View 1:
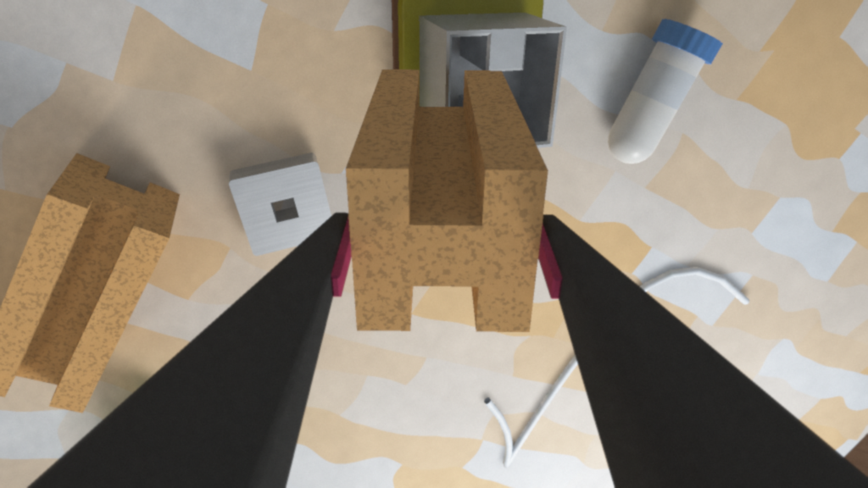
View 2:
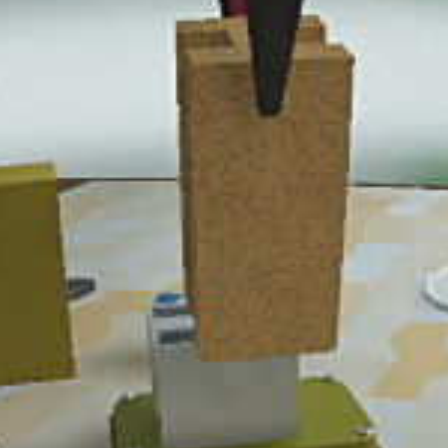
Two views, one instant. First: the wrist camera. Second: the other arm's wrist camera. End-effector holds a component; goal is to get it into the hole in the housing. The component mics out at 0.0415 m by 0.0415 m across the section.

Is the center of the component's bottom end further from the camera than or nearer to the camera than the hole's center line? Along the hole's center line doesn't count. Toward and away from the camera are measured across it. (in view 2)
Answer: nearer
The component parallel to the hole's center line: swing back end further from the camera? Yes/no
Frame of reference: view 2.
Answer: yes
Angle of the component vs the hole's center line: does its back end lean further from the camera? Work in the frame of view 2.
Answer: no
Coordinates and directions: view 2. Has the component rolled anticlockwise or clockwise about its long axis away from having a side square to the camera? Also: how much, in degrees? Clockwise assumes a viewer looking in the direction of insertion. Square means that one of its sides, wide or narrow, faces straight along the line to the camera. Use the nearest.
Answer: anticlockwise, 11°
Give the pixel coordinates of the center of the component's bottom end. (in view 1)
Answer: [440, 128]
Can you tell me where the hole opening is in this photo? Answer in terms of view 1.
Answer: [503, 93]
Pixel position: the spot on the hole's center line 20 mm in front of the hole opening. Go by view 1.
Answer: [525, 108]
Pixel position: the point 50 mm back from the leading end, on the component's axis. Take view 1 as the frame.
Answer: [442, 181]
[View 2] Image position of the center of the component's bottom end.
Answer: [256, 320]
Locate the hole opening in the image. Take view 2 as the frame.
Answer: [217, 318]
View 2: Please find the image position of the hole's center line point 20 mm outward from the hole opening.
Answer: [214, 263]
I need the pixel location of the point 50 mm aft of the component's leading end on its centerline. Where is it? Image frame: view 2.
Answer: [258, 177]
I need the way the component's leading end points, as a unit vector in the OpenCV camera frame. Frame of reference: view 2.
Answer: [0.01, 0.79, 0.61]
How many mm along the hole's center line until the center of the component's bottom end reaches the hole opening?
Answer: 7 mm
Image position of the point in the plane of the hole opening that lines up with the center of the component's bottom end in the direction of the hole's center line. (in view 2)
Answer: [257, 341]
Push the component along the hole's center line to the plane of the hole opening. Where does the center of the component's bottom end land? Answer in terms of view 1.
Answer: [435, 122]
